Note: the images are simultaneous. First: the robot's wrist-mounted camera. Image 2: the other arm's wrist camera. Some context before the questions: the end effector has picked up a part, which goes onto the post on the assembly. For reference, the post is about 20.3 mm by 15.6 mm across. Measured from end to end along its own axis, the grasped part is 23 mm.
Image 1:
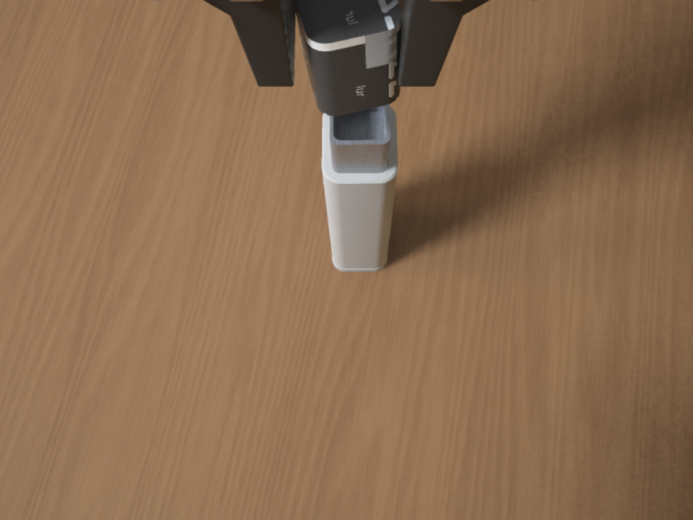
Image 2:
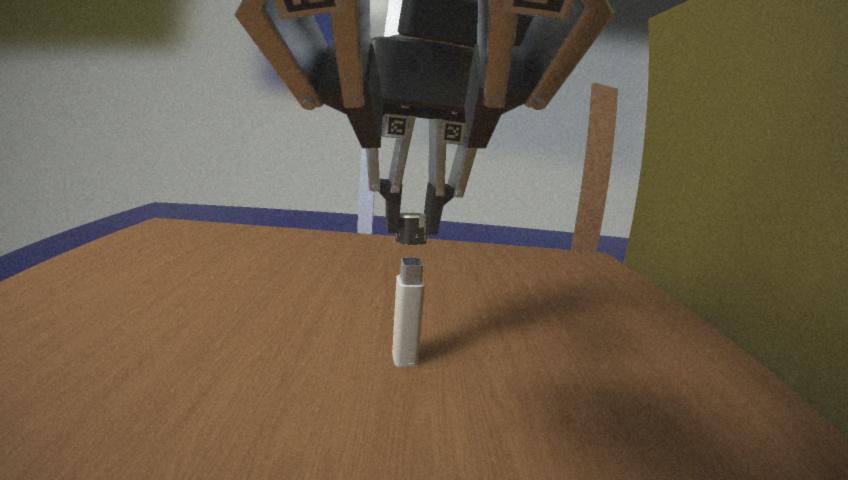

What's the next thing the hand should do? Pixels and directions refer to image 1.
Swing the part's top 2° right and 6° closer to the camera, pivoting on its bottom. Turn it 13° clockwise, as seen from its top. Move the part 2 mm right. Then guide it straight on.

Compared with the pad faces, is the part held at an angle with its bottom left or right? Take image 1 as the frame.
right

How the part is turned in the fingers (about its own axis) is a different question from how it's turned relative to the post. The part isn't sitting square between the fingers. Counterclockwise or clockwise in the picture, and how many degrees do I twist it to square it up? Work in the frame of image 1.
Clockwise, 13°

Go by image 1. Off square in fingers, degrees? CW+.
-13°
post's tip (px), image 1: (359, 109)
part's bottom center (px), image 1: (350, 71)
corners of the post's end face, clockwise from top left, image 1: (330, 76), (389, 76), (390, 144), (329, 144)
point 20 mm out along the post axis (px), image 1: (359, 61)
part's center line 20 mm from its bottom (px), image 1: (345, 4)
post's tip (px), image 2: (412, 261)
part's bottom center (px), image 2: (410, 242)
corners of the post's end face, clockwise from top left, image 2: (400, 257), (419, 257), (423, 266), (404, 265)
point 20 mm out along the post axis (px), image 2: (413, 237)
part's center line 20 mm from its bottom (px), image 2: (411, 217)
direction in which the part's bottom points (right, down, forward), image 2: [-0.02, 0.99, 0.17]
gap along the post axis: 16 mm
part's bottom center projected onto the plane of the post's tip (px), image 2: (409, 261)
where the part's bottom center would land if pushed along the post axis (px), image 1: (351, 109)
